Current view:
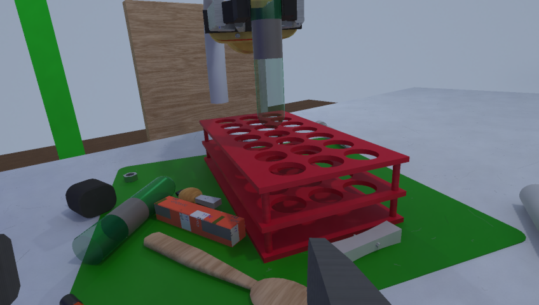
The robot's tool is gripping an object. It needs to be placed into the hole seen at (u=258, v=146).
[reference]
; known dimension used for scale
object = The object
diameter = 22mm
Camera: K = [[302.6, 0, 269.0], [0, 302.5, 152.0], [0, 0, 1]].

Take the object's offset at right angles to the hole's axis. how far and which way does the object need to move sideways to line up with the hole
12 mm left
